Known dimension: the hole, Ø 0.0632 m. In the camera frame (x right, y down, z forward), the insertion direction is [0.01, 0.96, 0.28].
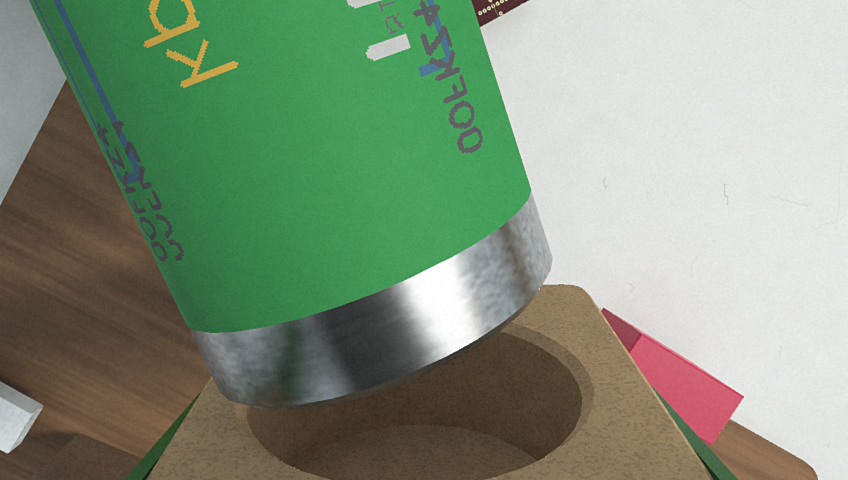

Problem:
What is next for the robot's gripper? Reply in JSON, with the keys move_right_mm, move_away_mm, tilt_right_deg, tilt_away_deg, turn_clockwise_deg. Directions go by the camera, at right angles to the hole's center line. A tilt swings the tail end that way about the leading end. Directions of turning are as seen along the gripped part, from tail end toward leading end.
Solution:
{"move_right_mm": 4.6, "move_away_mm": 9.8, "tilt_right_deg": 19, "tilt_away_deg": -2, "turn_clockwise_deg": 0}
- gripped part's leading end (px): (387, 314)
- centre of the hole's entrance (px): (414, 376)
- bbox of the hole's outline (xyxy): [246, 313, 581, 478]
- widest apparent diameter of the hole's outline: 336 px
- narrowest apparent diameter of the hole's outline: 164 px
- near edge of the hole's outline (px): (420, 478)
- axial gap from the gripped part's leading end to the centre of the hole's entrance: 17.1 mm
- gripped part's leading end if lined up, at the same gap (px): (412, 293)
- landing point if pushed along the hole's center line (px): (389, 403)
